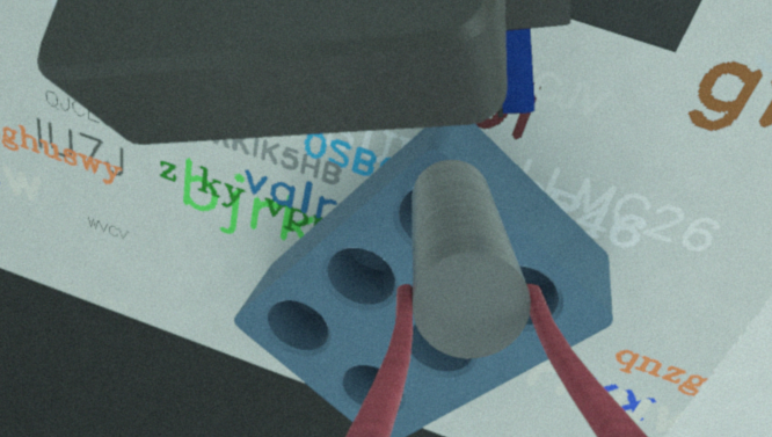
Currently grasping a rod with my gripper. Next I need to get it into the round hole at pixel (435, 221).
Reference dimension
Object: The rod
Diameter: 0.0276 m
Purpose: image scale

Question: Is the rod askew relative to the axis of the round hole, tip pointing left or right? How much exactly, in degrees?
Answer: 9° left
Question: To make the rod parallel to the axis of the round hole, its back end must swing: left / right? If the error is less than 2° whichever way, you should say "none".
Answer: left
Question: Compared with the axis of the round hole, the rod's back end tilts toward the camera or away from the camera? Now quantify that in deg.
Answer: 16° toward
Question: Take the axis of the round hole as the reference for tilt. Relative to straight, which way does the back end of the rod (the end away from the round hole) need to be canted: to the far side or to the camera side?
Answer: Far side
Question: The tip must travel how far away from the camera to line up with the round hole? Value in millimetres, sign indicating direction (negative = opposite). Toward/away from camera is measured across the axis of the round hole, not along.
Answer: 25
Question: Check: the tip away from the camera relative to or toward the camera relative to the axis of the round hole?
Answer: toward
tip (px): (450, 197)
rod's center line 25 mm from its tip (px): (455, 222)
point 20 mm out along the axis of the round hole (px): (424, 250)
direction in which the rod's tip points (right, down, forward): [0.00, -0.27, 0.96]
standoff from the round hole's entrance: 17 mm
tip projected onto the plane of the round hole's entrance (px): (459, 173)
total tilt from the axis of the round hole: 19°
